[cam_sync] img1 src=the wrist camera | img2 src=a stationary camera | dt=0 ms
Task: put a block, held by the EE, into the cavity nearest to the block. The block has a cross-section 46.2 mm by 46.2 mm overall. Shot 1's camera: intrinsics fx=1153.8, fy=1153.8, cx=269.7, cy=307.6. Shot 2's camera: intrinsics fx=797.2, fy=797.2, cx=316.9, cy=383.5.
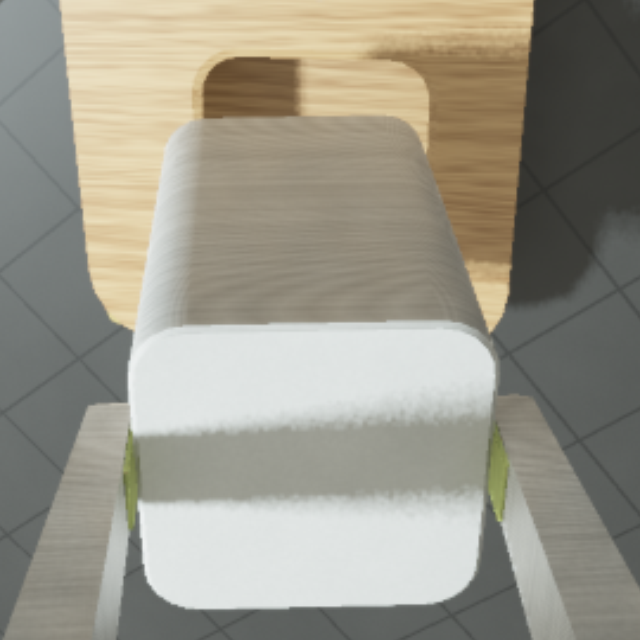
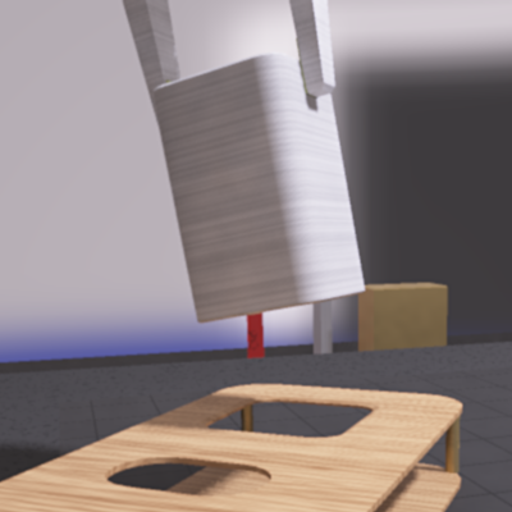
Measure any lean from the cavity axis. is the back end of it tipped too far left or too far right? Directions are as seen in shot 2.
left
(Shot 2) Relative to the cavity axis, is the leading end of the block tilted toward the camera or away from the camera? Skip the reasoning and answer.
Toward
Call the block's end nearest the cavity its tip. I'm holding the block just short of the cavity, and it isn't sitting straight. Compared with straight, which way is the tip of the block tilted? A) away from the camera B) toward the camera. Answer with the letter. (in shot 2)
B
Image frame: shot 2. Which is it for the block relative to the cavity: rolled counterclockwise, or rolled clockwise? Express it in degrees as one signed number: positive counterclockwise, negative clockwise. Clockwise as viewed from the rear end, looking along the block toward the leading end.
-0.5
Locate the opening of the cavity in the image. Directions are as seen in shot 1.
(313, 169)
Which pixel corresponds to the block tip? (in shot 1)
(293, 233)
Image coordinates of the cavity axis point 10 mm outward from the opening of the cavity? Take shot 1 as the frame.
(307, 187)
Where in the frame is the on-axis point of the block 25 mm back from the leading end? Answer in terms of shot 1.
(299, 299)
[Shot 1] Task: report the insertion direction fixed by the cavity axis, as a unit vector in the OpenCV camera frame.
[0.17, -0.48, 0.86]
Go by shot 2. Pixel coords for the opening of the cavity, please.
(292, 414)
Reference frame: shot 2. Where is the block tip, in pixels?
(283, 307)
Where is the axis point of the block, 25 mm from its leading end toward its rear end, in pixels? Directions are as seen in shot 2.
(269, 232)
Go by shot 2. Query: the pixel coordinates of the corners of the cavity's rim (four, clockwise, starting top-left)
(196, 425), (259, 395), (379, 404), (333, 438)
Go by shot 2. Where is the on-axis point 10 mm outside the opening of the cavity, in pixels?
(291, 386)
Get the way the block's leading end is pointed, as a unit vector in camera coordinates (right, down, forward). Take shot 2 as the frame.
[0.18, 0.98, 0.12]
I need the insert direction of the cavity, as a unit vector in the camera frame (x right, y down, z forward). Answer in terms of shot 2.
[0.01, 0.98, 0.20]
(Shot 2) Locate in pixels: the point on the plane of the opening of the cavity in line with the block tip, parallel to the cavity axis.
(286, 415)
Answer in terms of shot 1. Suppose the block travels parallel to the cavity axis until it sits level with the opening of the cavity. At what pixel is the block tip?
(319, 161)
